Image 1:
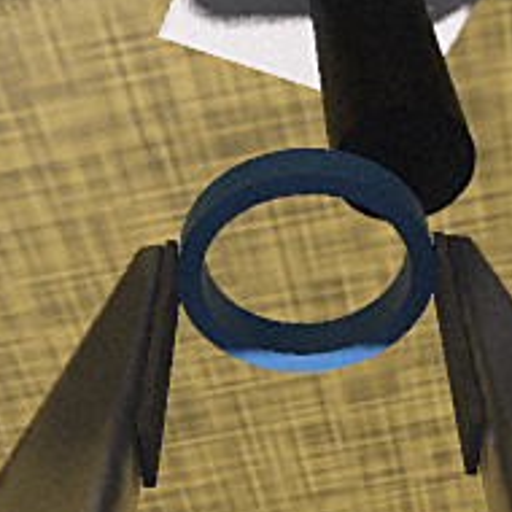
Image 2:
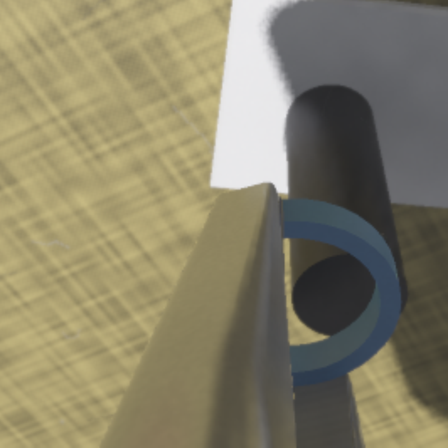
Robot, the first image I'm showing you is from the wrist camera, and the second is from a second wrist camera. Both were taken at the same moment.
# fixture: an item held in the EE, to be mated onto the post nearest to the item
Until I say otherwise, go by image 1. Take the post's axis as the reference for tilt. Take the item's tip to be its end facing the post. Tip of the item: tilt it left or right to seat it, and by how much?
Left by 2°

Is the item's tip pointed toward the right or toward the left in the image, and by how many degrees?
Toward the right, 2°

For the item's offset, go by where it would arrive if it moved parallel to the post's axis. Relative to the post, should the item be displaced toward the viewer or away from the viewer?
Toward the viewer

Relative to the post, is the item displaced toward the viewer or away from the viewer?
Away from the viewer

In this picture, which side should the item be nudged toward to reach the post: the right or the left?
It should be nudged toward the right.
